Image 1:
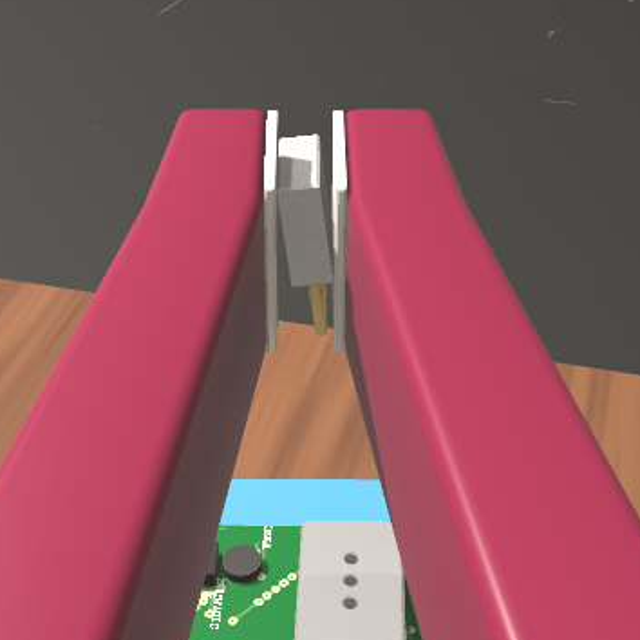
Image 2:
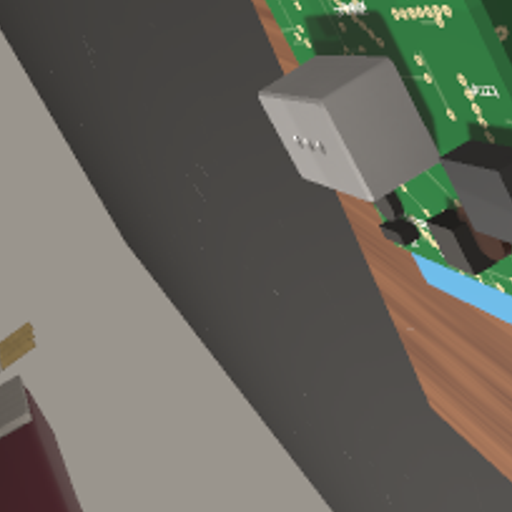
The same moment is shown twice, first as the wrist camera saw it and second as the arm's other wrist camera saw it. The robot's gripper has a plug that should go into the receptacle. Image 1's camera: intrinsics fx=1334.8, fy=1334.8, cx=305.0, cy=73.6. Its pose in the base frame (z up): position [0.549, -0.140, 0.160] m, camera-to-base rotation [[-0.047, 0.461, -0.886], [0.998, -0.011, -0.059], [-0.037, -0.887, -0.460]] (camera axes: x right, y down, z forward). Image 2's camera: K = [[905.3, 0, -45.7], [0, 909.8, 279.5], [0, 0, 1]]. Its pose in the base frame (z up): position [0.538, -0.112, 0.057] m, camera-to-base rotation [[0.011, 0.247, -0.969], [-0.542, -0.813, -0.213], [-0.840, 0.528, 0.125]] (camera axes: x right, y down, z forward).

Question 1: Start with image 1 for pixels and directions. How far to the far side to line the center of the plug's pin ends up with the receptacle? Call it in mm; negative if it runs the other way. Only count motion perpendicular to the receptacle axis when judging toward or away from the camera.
-1.7

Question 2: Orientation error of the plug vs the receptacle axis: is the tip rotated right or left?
Right

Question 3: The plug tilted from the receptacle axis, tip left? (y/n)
No

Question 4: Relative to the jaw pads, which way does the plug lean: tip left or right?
Right

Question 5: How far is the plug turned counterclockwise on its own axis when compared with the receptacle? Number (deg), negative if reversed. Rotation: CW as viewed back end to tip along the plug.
3

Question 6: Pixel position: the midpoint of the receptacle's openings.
[350, 579]

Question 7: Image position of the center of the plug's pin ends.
[321, 313]

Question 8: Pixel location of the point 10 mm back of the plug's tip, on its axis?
[310, 238]

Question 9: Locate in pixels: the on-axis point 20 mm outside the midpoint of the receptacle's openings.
[347, 460]

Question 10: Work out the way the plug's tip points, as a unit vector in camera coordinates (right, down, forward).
[0.13, 0.90, 0.42]

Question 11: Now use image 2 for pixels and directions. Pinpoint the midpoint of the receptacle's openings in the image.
[309, 144]

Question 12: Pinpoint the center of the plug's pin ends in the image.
[32, 333]

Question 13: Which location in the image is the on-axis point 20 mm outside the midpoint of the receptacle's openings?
[164, 234]

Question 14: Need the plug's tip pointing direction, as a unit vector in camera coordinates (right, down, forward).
[0.79, -0.59, -0.18]

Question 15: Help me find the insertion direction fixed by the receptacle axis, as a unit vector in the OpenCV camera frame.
[0.84, -0.53, -0.12]

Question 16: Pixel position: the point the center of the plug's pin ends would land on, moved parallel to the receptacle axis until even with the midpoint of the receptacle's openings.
[313, 160]

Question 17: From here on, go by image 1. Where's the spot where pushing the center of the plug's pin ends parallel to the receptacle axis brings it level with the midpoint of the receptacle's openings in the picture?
[331, 569]

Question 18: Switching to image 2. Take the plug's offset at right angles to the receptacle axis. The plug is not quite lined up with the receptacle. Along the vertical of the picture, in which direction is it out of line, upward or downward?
Downward

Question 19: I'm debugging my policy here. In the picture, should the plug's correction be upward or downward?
Upward

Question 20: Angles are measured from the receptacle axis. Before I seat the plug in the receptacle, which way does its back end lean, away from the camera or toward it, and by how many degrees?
Away from the camera, by 4 degrees.

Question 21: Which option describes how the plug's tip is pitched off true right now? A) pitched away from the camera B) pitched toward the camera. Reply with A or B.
B
